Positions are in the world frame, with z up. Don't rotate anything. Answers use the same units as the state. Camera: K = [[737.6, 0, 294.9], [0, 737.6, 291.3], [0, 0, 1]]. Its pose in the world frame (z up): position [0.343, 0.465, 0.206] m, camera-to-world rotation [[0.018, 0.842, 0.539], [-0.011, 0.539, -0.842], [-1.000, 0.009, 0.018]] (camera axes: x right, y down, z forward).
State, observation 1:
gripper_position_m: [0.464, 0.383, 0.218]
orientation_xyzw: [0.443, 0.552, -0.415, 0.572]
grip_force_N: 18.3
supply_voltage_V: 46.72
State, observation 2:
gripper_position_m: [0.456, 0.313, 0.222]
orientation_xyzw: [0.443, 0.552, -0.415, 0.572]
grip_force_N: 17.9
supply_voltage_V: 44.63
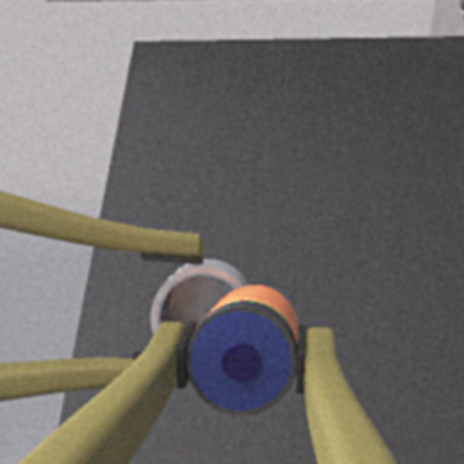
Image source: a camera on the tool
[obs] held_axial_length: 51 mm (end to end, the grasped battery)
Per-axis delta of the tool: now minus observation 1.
[-0.008, -0.070, 0.004]
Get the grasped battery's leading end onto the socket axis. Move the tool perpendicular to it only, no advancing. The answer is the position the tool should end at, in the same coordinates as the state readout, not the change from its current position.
[0.453, 0.313, 0.238]
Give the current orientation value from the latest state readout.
[0.443, 0.552, -0.415, 0.572]
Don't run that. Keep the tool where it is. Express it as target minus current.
[0.000, 0.000, 0.000]
